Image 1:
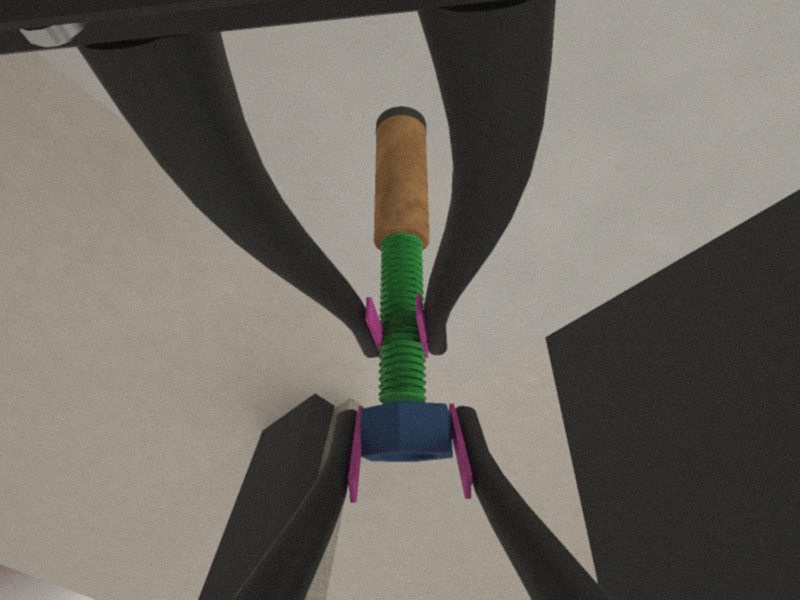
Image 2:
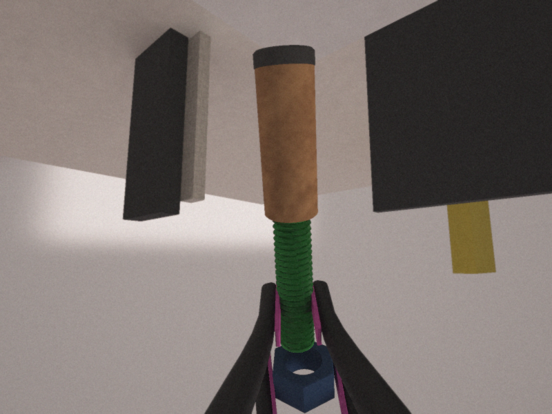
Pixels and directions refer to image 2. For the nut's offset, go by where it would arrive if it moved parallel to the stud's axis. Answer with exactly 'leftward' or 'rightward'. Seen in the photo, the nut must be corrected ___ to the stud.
leftward

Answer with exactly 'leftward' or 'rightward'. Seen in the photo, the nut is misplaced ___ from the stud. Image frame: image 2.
rightward

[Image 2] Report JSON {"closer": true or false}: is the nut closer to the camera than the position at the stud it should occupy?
{"closer": true}

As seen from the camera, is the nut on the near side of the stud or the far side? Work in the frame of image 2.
near

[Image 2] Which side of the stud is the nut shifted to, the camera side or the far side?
The camera side, 4.5 mm.

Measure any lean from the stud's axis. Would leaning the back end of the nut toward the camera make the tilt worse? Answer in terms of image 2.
No

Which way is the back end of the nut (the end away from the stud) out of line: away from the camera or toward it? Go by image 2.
Away from the camera

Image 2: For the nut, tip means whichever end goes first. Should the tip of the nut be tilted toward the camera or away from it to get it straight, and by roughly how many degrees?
Away from the camera, 2°
